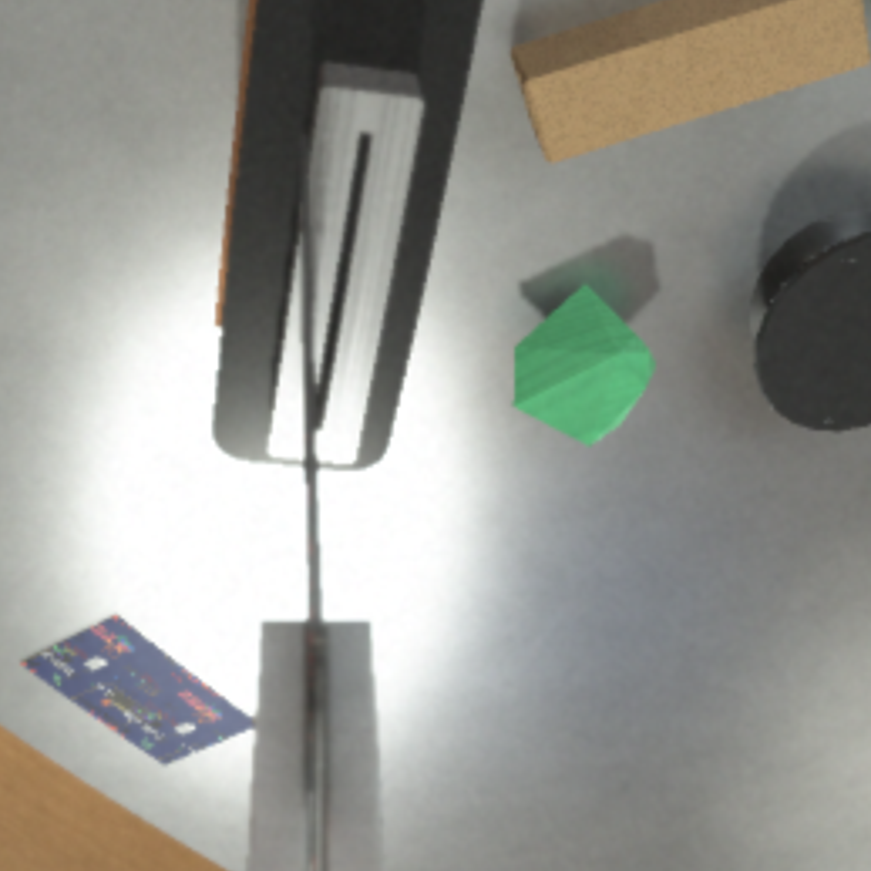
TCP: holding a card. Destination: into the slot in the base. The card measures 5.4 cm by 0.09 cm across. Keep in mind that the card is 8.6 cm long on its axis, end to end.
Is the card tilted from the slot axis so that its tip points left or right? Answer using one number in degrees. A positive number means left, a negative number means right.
1
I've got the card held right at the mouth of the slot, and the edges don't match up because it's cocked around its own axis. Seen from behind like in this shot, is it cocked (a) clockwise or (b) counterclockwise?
b
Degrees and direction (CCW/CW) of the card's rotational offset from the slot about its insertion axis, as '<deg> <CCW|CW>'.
7 CCW
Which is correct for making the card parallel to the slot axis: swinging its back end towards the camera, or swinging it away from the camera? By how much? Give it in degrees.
0°
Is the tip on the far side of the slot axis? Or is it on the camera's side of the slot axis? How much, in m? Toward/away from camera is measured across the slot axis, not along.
Camera's side, 0.0046 m
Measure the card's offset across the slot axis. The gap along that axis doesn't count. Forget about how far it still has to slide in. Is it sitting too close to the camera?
Yes
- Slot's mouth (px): x=339, y=294
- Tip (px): x=304, y=302
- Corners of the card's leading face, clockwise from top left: x=300, y=142, x=306, y=142, x=308, y=437, x=302, y=437
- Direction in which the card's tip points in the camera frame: [-0.02, -0.50, 0.87]
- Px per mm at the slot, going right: 6.5
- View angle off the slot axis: 33°
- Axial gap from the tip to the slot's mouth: 0.0093 m
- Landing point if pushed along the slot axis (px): x=305, y=269
